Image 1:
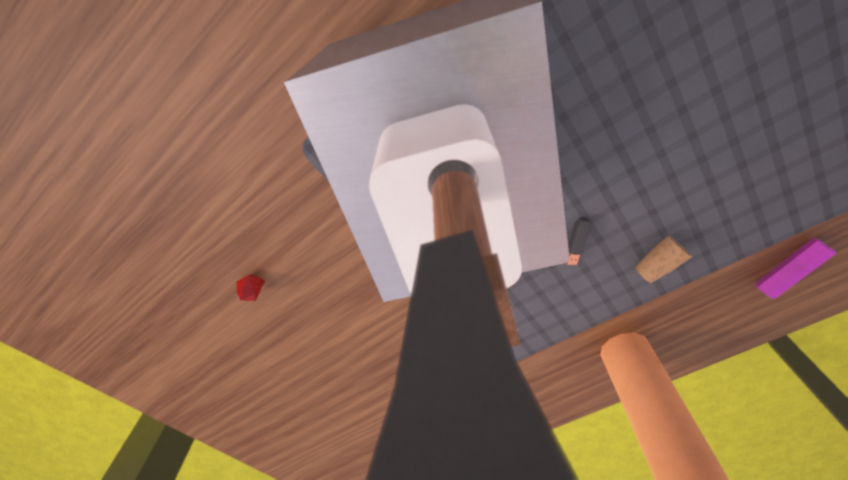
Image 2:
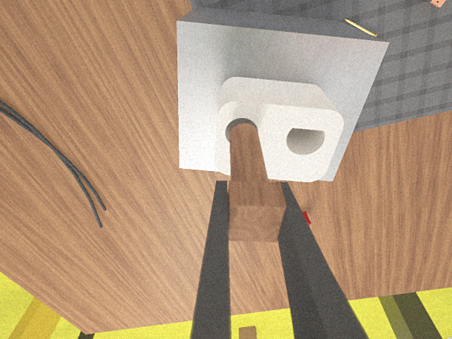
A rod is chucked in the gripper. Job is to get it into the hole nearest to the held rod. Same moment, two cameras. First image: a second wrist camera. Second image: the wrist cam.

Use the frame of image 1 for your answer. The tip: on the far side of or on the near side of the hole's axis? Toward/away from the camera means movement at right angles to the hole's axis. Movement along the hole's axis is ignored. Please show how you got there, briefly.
Image 1: tip at (454, 191), hole at (453, 183)
Image 2: tip at (243, 136), hole at (241, 133)
Let g be the gap along the axis, d the offset away from image 1's camera, and s the offset to the right in image 1
s ≈ 0.2 mm
In image 1 it looks 3.1 mm out along the axis: 0.45 g + 0.9 d = 3.1
In image 2 it looks 1.3 mm across the axis (right is positive): 0.96 d + 0.27 s = 1.3
Solving: g = 4.3 mm, d = 1.3 mm
Answer: far side
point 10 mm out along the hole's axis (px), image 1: (454, 195)
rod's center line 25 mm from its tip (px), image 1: (459, 228)
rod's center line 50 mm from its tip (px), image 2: (250, 193)
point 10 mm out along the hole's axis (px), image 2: (241, 141)
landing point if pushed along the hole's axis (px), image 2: (243, 133)
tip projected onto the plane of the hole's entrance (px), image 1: (453, 186)
